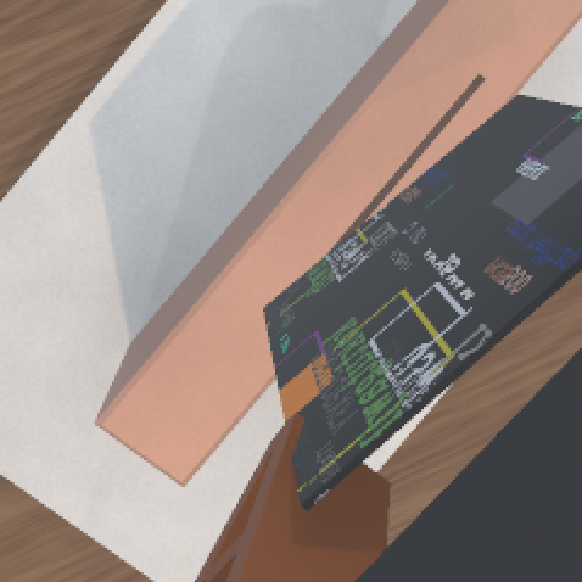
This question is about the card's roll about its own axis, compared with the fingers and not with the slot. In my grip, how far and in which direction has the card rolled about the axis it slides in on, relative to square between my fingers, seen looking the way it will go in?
12.1° clockwise
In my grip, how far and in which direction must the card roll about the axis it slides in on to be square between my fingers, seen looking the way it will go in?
12.1° counterclockwise
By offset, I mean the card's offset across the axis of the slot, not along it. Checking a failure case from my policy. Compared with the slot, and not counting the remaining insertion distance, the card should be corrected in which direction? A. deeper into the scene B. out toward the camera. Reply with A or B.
A
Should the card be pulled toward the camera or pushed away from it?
pushed
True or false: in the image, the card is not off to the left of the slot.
True
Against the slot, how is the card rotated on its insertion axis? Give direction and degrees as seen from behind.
Clockwise 12.1°
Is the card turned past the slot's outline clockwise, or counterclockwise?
clockwise
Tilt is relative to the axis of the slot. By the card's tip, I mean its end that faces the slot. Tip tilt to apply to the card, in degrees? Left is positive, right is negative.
-7.1°
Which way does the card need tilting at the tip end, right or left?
Right
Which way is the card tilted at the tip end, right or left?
Left
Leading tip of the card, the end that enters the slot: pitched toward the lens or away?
Away
